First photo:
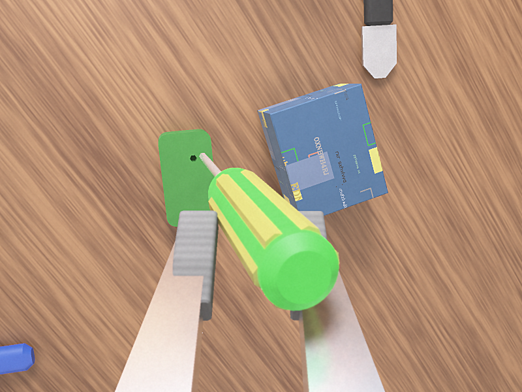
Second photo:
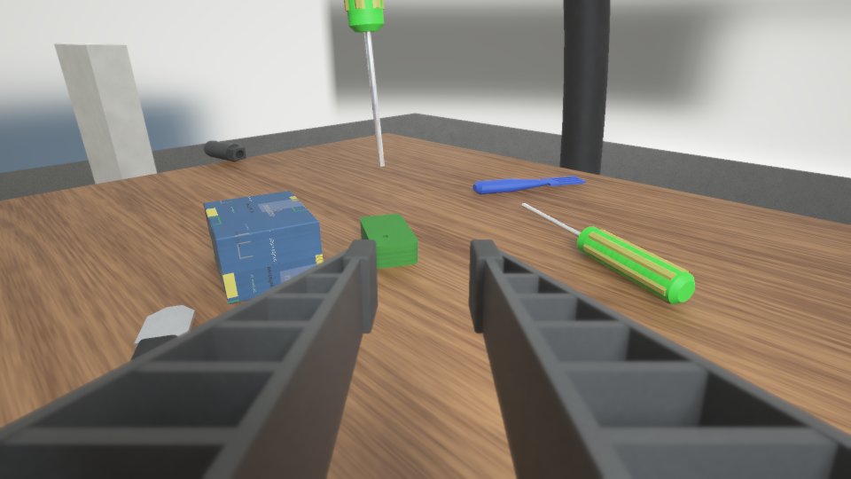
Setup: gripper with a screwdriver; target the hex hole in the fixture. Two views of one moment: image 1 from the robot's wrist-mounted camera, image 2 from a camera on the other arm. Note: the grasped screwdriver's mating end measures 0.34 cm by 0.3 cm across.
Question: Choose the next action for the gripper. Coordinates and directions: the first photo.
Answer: Tilt the screwdriver's tail end 4° to the left and 3° toward the top of the picture, pivoting on its leading end. Turn it 3° anticlockwise, as seen from its tail end. Move the screwdriver 1.7 mm to the left and 7.5 mm toward the bottom of the picture. Then guide it straight in.
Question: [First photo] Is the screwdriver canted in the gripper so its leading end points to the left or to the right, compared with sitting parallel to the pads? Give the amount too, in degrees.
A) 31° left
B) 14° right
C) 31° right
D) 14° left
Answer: D
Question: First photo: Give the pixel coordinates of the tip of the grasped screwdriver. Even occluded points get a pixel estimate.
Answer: [202, 156]
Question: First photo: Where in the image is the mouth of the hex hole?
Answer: [193, 158]
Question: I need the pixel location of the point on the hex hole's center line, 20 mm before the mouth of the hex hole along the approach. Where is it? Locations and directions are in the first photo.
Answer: [195, 163]
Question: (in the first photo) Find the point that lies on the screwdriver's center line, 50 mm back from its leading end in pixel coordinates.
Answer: [221, 178]
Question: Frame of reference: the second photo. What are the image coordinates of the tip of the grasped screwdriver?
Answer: [381, 166]
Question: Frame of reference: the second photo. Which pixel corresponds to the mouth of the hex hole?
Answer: [385, 236]
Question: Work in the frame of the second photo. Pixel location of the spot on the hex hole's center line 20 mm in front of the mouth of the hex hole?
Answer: [384, 206]
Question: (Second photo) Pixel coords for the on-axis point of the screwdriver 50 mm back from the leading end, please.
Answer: [371, 74]
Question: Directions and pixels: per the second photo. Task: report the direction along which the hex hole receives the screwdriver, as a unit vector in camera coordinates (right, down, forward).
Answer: [0.00, 0.92, 0.40]
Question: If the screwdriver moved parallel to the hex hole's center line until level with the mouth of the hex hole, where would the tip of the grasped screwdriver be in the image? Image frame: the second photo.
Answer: [384, 241]
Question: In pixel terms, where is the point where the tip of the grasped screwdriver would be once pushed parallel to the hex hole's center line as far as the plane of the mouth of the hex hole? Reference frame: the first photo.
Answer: [196, 144]
